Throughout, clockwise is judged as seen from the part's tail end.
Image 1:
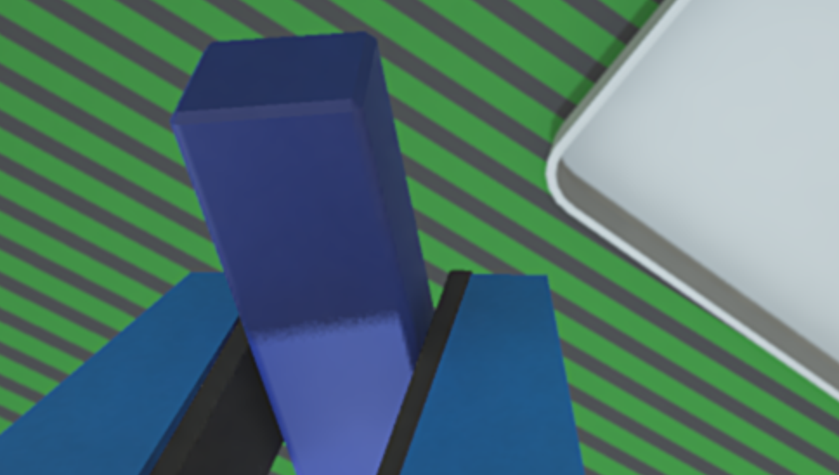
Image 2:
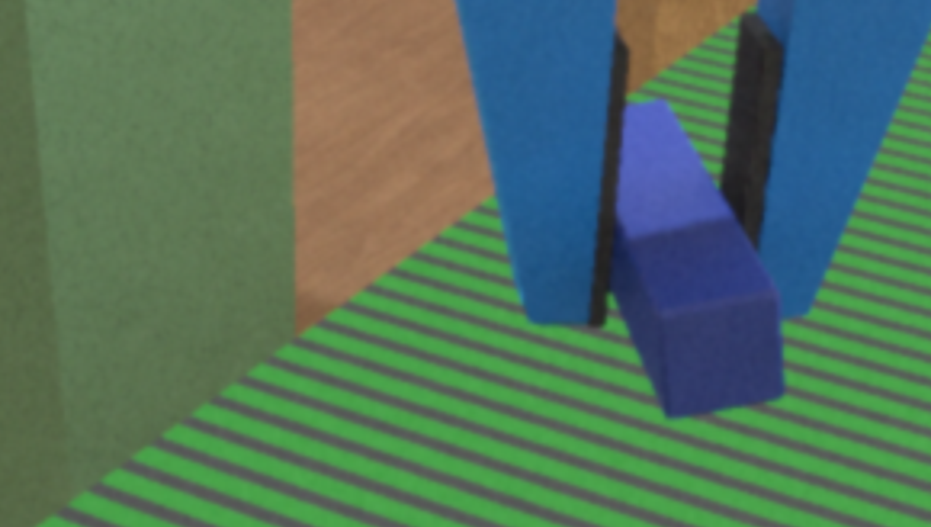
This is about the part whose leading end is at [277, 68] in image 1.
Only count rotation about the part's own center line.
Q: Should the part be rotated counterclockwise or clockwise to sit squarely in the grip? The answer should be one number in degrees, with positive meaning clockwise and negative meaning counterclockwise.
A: -10
